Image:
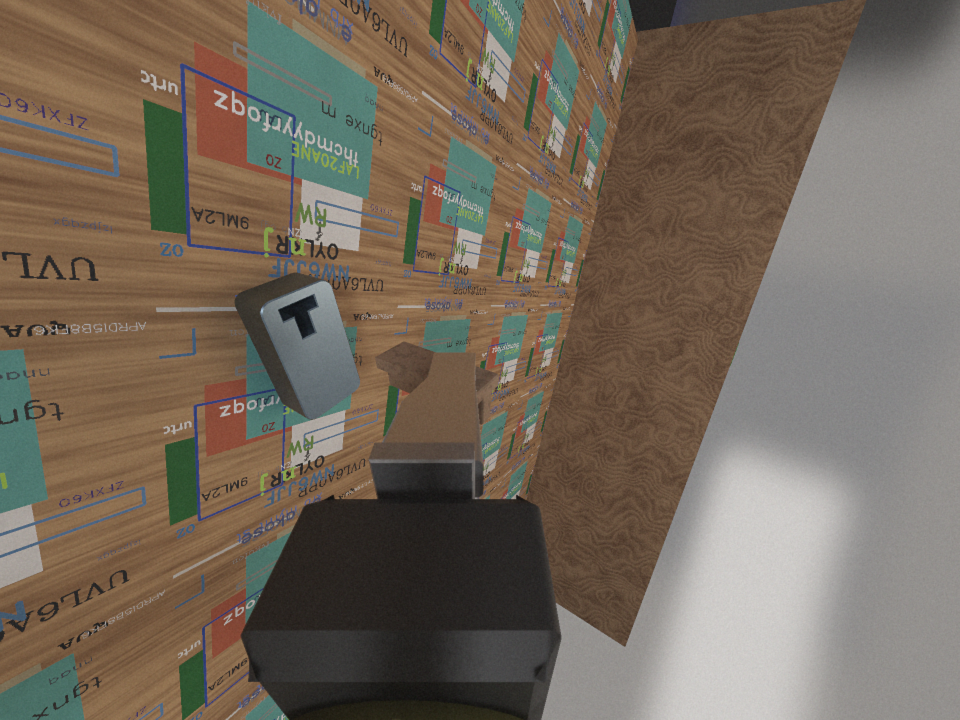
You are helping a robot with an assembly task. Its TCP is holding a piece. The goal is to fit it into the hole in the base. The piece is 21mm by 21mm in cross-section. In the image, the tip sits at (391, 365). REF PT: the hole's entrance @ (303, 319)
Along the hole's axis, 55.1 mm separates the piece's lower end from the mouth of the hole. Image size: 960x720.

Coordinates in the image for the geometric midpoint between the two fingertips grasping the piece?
(455, 381)
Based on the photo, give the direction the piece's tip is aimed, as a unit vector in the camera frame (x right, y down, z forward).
[-0.83, -0.28, 0.47]
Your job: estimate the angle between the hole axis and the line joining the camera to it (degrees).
35.0
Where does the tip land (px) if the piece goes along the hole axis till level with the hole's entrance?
(328, 339)
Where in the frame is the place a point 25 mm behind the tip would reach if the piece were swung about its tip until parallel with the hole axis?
(426, 379)
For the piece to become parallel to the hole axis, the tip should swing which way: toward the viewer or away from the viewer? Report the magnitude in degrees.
0.0 degrees
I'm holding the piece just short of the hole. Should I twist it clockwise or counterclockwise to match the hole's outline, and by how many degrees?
Counterclockwise, 5.0 degrees.
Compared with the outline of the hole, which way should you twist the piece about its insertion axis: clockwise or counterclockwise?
Twist it counterclockwise.
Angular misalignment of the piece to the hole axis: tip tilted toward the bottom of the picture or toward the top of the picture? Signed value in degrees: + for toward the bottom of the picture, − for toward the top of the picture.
0.0
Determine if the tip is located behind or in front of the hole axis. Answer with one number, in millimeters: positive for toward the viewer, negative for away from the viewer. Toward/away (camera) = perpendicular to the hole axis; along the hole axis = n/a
-20.7
